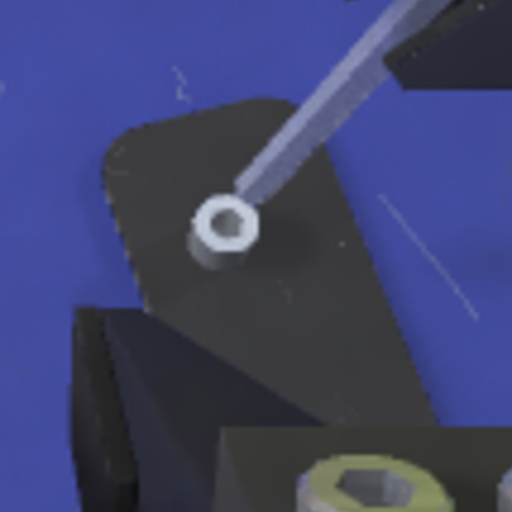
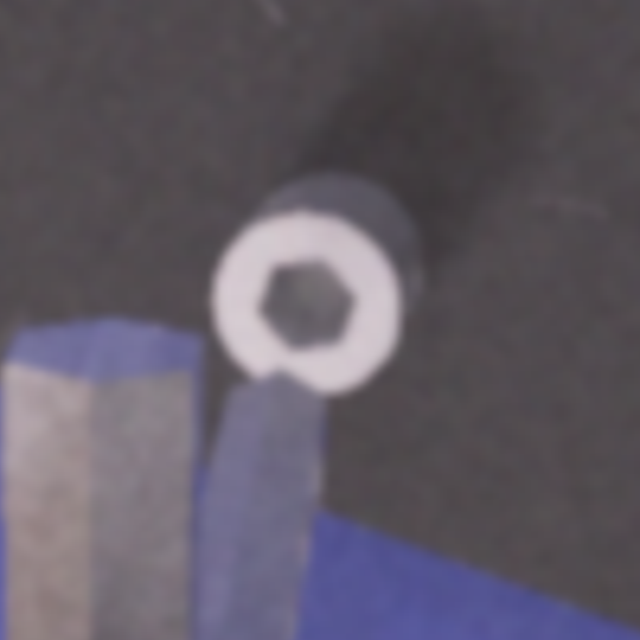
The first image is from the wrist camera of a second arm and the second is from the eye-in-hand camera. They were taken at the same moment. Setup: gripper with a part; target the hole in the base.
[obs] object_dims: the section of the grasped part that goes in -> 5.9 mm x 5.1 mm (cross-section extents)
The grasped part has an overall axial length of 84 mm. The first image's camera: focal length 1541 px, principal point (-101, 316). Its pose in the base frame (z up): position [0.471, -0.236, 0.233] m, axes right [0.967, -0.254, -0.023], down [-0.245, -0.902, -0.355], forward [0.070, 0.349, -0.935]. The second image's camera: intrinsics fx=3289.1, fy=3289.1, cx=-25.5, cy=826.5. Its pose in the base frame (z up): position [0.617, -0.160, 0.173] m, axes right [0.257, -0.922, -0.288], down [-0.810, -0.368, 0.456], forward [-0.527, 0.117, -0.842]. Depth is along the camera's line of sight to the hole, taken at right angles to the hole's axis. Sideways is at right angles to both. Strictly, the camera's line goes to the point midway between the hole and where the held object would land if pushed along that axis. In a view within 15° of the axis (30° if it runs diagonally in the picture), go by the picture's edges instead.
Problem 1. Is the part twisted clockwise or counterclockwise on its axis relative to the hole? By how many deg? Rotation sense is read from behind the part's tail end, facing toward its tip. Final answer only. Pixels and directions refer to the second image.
counterclockwise, 16.9°
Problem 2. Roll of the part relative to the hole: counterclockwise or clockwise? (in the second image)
counterclockwise
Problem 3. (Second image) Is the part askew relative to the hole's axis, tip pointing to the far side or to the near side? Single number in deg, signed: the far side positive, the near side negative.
6.4
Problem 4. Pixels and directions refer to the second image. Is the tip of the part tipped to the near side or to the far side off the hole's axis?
far side
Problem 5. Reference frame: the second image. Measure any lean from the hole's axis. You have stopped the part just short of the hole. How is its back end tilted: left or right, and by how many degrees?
Right, 5.8°
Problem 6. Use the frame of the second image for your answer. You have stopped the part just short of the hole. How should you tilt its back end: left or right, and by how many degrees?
Left, 5.8°
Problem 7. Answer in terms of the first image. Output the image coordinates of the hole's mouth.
(227, 223)
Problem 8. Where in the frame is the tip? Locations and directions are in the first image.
(251, 191)
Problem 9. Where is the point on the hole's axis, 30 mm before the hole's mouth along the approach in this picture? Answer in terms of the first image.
(262, 142)
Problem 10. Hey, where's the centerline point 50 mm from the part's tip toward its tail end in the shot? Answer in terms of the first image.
(374, 58)
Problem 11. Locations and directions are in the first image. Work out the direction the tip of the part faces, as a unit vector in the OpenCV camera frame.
[-0.09, 0.26, 0.96]
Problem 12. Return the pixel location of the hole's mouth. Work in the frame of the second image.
(306, 305)
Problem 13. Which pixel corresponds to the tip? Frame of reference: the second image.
(279, 416)
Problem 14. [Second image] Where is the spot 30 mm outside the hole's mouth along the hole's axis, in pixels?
(183, 500)
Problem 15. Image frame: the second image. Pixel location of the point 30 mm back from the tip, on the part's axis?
(233, 625)
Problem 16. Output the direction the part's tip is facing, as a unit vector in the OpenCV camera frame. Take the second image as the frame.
[0.15, -0.42, 0.89]
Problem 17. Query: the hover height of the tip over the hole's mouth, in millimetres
16.7 mm
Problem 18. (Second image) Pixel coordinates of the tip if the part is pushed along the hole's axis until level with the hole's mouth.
(340, 314)
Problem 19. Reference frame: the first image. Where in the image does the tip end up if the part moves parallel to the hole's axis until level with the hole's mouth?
(232, 233)
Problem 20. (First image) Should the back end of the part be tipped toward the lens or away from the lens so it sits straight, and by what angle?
Away from the lens, 2.1°
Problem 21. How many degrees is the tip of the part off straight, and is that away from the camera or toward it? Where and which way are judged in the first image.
2.1°, away from the camera
